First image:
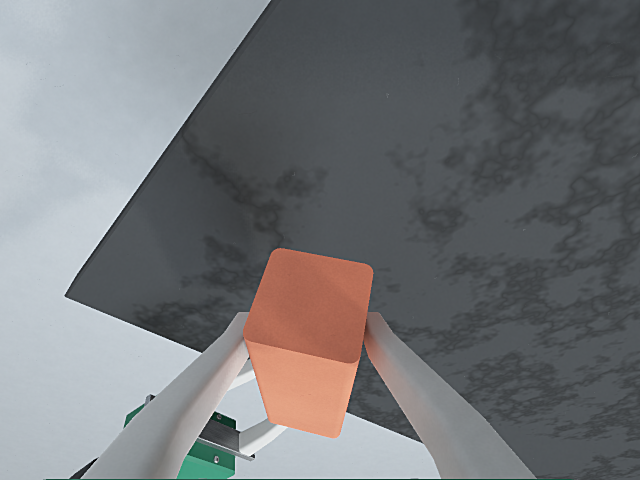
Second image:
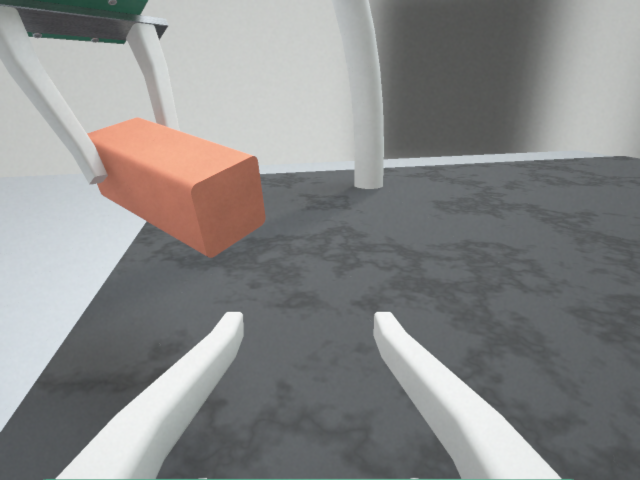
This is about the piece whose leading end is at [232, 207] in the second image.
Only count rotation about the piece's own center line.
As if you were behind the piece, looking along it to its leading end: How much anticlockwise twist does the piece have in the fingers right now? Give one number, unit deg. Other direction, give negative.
-13
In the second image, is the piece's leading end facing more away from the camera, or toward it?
toward
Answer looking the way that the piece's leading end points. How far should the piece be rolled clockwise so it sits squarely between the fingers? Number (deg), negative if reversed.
-13
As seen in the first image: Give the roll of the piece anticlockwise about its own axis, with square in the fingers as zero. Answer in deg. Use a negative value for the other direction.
-13
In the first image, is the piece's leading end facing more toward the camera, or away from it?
away
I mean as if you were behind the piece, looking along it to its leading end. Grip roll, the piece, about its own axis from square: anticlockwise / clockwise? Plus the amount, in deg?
clockwise, 13 degrees
